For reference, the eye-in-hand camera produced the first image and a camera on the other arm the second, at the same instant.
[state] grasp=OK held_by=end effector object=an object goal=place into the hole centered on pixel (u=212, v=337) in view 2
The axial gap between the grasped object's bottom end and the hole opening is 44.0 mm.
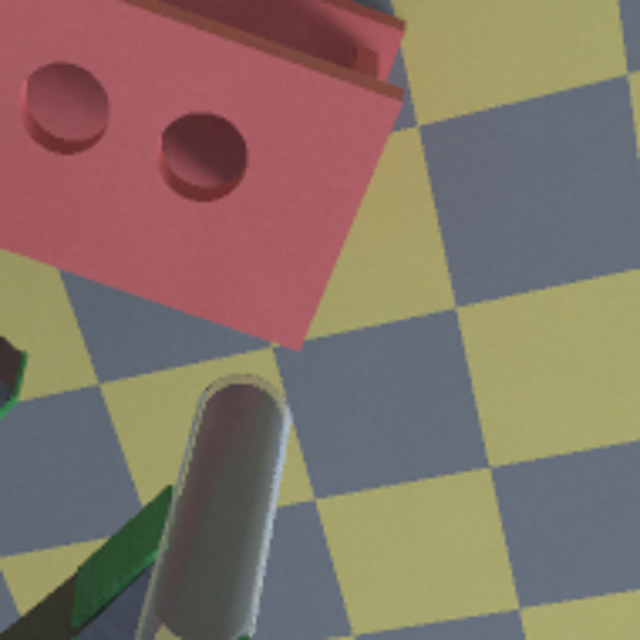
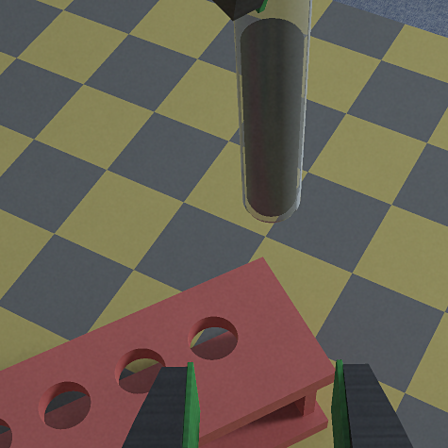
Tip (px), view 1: (244, 411)
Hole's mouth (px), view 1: (201, 157)
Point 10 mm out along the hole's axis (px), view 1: (192, 190)
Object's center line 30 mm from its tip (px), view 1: (204, 592)
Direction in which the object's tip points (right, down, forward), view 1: [0.17, -0.62, 0.76]
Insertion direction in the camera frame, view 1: [0.14, -0.61, 0.78]
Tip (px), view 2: (271, 201)
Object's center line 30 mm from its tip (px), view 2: (272, 53)
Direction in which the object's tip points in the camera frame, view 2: [0.02, 0.44, 0.90]
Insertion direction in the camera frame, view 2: [0.02, 0.47, 0.88]
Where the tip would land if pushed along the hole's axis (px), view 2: (270, 335)
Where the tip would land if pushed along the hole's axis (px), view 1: (276, 230)

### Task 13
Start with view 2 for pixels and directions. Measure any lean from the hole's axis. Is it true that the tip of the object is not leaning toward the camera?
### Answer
Yes

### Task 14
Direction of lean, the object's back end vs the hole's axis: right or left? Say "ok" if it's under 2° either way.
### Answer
ok

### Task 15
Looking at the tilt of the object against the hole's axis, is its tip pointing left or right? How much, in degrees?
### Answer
0°

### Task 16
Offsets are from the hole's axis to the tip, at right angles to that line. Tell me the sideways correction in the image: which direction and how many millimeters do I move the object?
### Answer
Left, 12.5 mm

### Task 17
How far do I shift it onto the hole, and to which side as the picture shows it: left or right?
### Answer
12.5 mm to the left

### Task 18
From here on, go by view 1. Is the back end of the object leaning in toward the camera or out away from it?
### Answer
away

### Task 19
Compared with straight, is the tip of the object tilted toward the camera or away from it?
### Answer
The tip is tilted 2° toward the camera.
